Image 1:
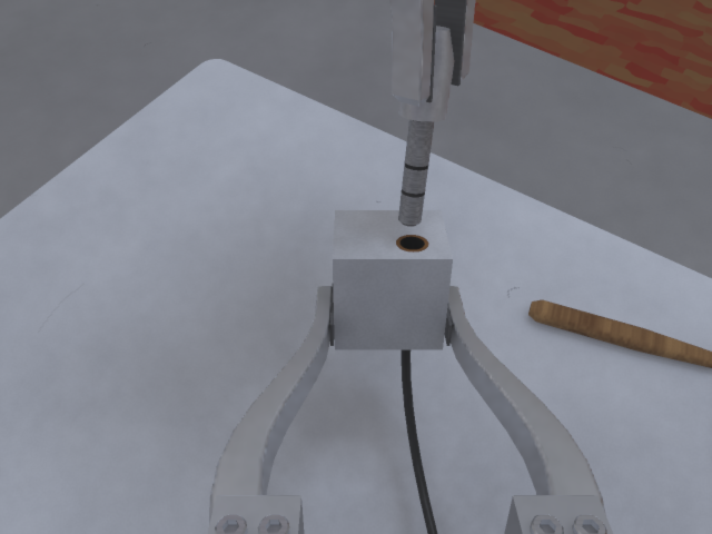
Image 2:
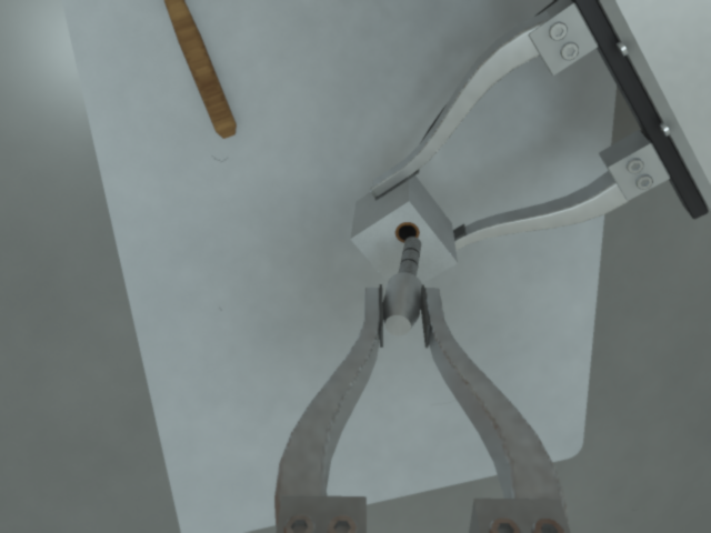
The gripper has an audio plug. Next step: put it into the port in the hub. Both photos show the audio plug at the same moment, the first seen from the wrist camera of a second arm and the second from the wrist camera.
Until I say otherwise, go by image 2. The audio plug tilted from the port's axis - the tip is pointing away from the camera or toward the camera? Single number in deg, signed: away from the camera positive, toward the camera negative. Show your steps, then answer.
If it were straight, the audio plug would be seen about 30° from end-on
It's seen about 30° from end-on
Its tail end leans 30 - 30 = 0°
Final answer: 0
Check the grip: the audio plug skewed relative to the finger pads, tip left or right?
Right
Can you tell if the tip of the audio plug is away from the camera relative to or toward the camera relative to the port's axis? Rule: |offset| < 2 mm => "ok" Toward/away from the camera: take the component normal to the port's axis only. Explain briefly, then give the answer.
Image 2: tip at (413, 243), port at (407, 232)
Image 1: tip at (409, 222), port at (412, 243)
Let g be the gap along the axis, d the offset away from image 2's camera, and s the offset to the right in image 2
s ≈ 2.1 mm
In image 2 it looks 3.9 mm out along the axis: 0.48 g + 0.88 d - 0.01 s = 3.9
In image 1 it looks 5.6 mm out along the axis: 0.85 g + 0.25 d - 0.47 s = 5.6
Solving: g = 7.7 mm, d = 0.3 mm
Final answer: ok
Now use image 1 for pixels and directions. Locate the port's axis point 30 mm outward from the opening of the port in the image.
(418, 144)
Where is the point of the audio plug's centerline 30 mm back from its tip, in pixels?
(422, 115)
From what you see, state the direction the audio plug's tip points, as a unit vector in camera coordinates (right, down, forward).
[-0.06, 0.86, 0.50]
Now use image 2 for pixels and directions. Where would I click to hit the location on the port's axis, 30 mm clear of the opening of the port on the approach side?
(407, 275)
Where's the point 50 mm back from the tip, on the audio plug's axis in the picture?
(398, 324)
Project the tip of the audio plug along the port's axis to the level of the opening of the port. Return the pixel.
(412, 233)
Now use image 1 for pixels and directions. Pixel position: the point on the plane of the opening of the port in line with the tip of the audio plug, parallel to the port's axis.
(407, 246)
